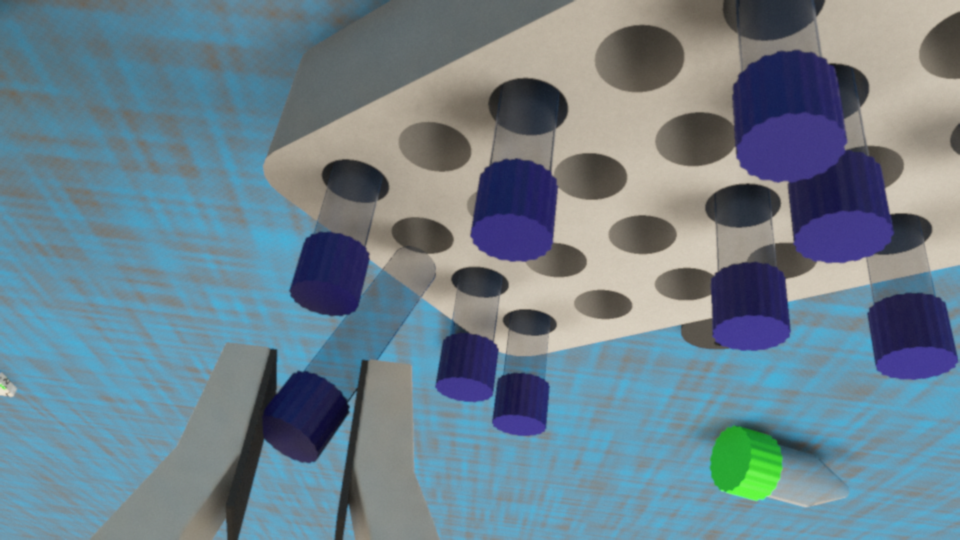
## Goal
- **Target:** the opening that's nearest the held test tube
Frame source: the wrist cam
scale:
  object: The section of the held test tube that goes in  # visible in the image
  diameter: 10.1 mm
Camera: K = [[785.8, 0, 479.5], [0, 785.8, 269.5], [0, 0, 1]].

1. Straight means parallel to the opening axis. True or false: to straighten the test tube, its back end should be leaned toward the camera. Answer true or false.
false
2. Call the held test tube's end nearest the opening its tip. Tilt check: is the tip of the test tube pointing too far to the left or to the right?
right
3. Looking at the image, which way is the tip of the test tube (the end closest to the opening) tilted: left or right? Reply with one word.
right
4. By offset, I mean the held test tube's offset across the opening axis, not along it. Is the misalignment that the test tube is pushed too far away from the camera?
Yes
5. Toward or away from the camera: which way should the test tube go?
Toward the camera
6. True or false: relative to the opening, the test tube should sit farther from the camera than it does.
False
